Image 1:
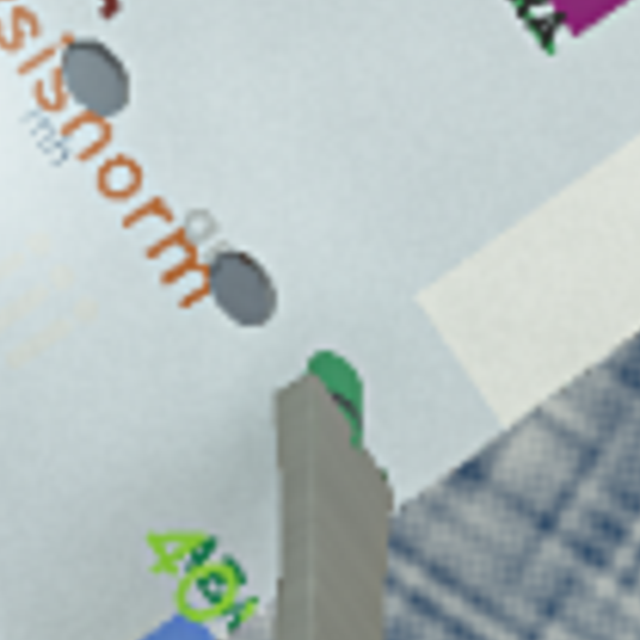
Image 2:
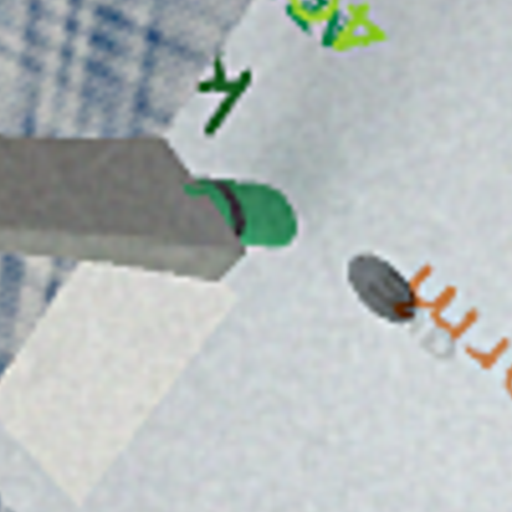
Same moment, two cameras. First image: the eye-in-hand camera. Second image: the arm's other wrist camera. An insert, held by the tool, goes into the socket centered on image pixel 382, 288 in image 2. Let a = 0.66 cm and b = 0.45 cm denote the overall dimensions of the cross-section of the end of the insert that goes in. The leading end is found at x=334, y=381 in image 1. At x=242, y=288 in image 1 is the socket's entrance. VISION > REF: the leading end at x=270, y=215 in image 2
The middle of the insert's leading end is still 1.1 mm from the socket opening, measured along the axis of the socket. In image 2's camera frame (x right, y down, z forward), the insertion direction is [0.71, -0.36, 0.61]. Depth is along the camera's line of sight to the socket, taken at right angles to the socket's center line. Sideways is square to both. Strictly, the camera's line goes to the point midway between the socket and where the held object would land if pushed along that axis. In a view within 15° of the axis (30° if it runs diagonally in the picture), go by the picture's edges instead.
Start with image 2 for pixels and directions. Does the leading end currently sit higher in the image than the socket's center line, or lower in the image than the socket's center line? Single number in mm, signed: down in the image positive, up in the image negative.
-10.7
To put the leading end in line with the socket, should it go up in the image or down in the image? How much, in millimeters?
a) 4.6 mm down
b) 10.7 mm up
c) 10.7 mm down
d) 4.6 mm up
c
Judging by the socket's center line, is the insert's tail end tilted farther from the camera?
no
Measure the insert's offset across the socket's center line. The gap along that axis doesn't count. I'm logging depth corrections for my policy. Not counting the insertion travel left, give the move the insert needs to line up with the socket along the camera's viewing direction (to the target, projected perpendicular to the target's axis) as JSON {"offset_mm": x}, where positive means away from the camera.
{"offset_mm": -4.5}
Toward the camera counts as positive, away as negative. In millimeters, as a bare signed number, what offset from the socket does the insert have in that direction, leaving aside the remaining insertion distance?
-4.5
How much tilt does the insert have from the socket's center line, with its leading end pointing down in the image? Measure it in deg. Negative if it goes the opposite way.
17
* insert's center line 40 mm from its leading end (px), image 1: x=332, y=591
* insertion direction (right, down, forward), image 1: [-0.17, 0.07, 0.98]
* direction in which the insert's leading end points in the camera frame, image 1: [0.01, -0.31, 0.95]
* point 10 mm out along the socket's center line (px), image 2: x=318, y=333
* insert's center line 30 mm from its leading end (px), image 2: x=80, y=199
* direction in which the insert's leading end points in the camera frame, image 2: [0.67, 0.05, 0.74]
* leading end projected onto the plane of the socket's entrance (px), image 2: x=277, y=211
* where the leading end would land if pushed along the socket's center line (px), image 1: x=332, y=381
